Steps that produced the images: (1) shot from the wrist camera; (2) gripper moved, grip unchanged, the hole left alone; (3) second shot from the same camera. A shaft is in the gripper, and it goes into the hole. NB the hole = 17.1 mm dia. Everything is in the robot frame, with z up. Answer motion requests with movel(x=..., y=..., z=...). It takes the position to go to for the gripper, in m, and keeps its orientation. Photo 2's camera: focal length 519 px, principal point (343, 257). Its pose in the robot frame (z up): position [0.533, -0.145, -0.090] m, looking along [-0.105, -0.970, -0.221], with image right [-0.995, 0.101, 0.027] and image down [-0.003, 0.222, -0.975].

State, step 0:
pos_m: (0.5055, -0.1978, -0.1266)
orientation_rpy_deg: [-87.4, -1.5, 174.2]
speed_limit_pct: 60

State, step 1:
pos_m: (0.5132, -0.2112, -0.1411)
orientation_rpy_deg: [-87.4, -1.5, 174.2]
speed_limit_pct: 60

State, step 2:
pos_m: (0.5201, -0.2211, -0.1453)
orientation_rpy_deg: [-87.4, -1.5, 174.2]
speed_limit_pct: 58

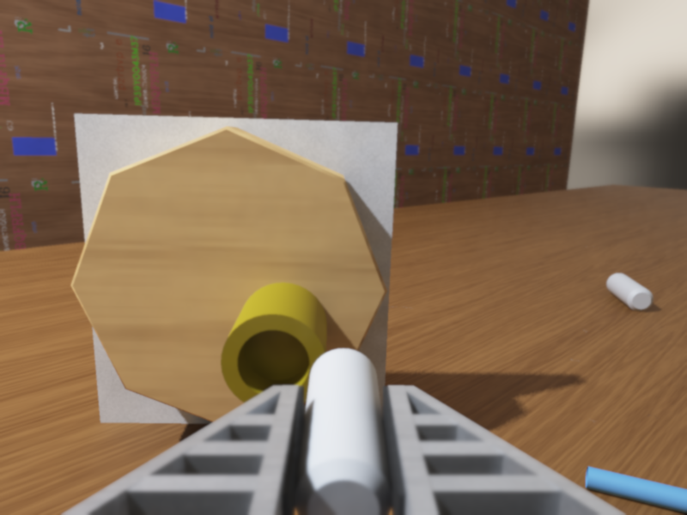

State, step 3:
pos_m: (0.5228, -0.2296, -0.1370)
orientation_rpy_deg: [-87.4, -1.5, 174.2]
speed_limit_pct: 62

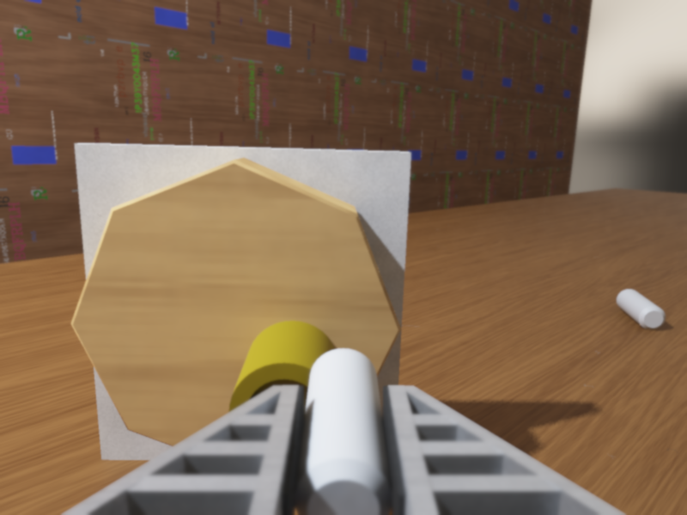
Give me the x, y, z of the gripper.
(0.5228, -0.2296, -0.1370)
